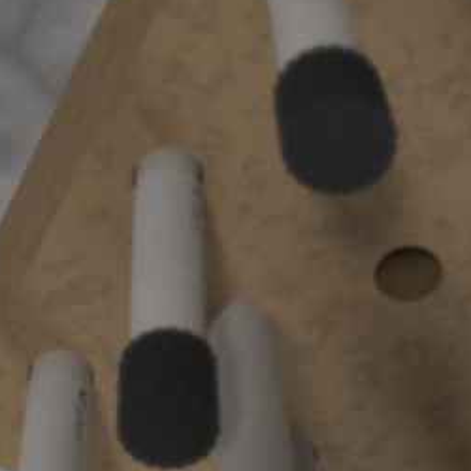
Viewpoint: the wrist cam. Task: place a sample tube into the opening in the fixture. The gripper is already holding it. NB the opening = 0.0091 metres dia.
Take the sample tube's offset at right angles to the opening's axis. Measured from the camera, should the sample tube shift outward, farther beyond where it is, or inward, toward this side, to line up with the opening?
Outward
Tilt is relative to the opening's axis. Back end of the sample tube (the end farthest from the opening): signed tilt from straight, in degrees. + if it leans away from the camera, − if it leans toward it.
-3°
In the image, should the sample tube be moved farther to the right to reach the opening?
Yes
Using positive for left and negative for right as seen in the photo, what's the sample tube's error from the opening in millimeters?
+22.4 mm
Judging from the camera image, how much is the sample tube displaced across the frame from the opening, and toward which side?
22.4 mm toward the left
